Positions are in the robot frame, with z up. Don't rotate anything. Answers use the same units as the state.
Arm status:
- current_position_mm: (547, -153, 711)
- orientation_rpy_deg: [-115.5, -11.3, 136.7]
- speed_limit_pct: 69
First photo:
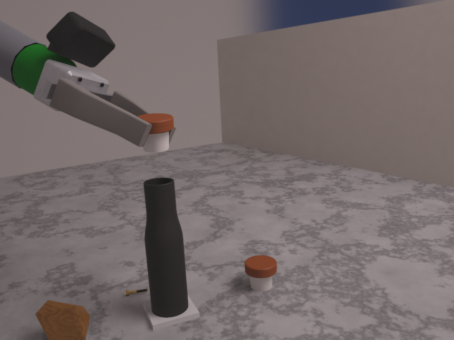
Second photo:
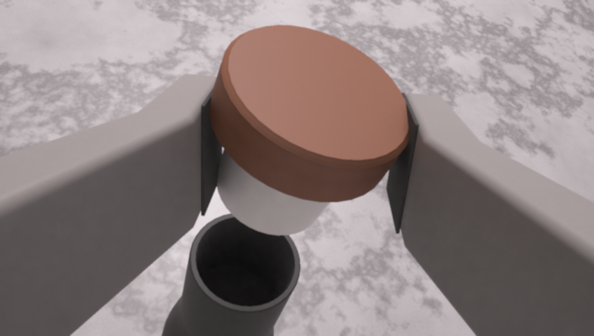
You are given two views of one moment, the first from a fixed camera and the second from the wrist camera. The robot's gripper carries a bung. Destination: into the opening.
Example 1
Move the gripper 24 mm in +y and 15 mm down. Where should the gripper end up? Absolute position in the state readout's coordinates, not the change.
(547, -129, 696)
